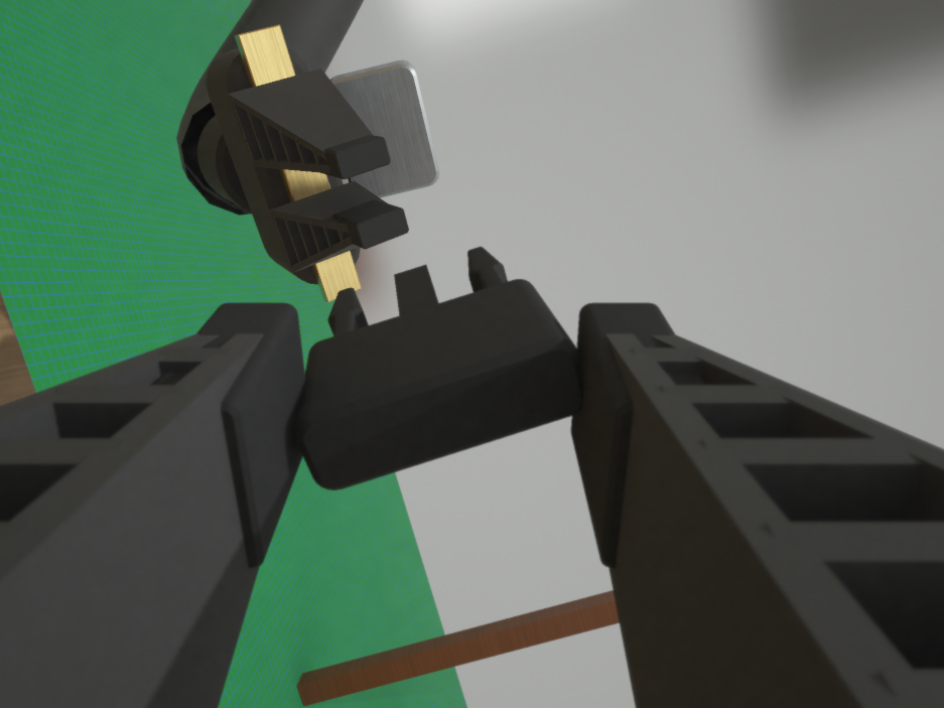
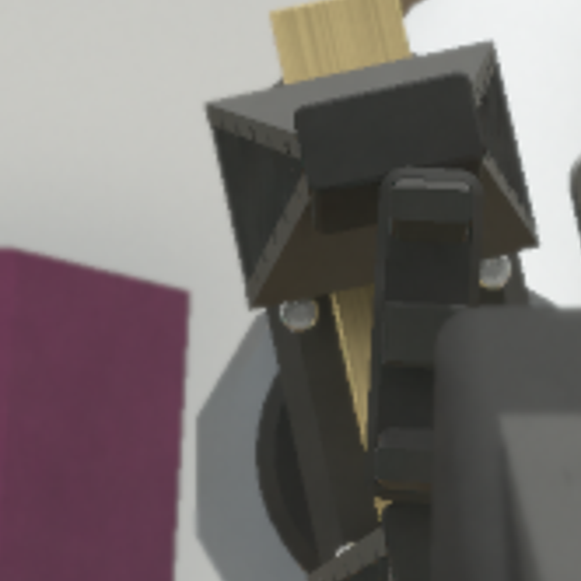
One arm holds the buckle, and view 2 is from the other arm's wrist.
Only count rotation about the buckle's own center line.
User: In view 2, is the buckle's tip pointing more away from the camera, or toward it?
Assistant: toward
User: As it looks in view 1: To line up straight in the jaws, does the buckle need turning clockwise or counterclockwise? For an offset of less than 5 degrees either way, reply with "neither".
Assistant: clockwise
